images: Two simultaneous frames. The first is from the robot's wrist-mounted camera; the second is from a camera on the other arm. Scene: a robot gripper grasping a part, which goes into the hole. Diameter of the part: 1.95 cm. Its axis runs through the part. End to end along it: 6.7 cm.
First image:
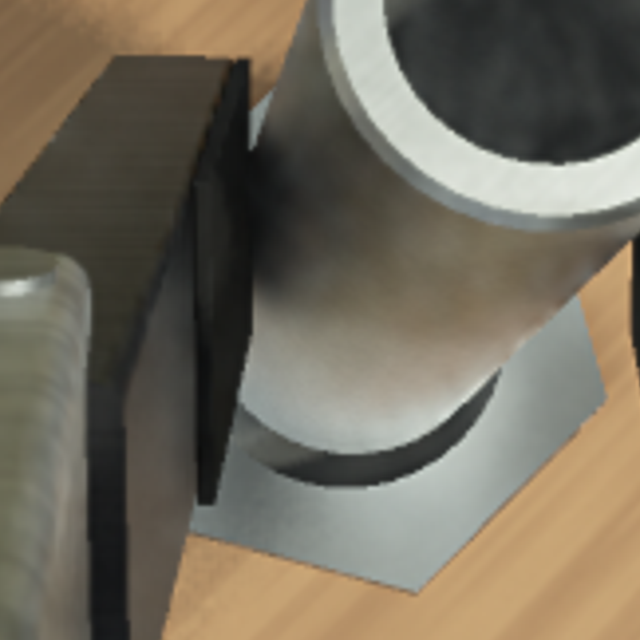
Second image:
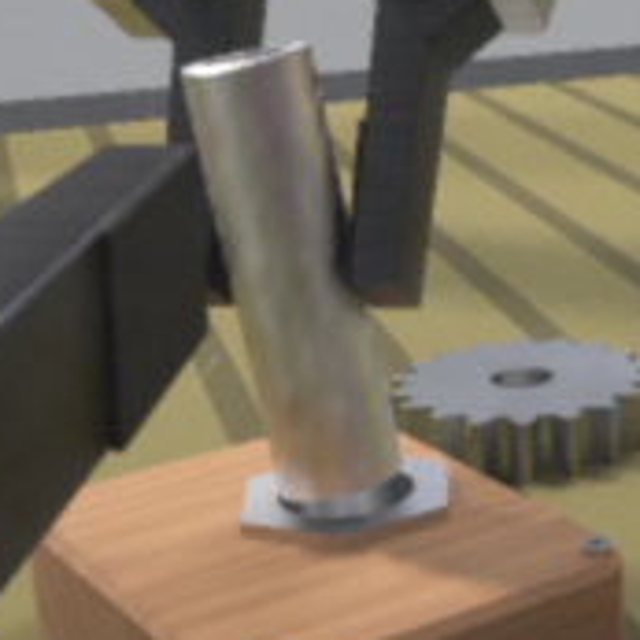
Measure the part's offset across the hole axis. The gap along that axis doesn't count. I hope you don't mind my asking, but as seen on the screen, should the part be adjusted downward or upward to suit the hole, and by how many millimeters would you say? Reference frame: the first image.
Downward, 0.9 mm
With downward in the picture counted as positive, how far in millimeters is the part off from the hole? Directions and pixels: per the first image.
-0.9 mm
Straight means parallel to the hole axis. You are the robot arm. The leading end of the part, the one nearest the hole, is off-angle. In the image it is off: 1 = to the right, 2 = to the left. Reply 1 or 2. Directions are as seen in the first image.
2
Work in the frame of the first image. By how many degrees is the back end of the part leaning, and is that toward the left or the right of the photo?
9°, toward the right.
